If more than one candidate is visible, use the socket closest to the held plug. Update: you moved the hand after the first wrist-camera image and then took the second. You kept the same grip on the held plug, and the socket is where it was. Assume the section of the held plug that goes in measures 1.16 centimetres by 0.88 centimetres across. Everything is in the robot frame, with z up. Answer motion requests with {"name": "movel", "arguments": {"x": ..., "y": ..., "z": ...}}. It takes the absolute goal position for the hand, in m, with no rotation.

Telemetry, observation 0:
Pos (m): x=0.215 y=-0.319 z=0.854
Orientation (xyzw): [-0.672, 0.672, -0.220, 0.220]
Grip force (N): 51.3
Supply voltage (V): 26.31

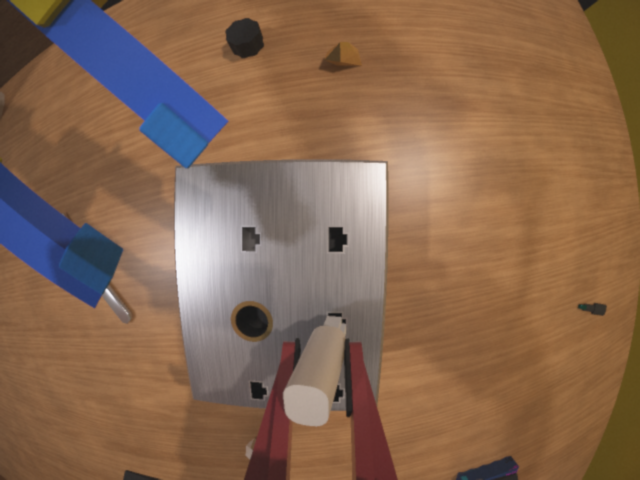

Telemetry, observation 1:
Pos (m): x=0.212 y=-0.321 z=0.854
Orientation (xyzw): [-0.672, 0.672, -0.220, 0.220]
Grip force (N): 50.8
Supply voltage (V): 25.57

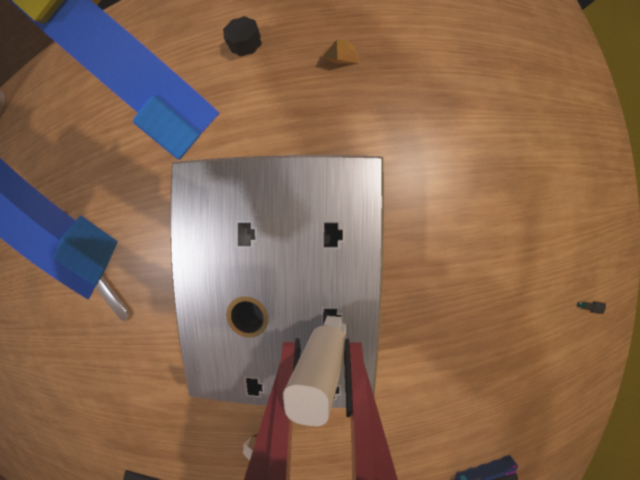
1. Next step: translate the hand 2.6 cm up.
{"name": "movel", "arguments": {"x": 0.212, "y": -0.321, "z": 0.880}}

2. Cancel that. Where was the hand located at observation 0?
x=0.215 y=-0.319 z=0.854
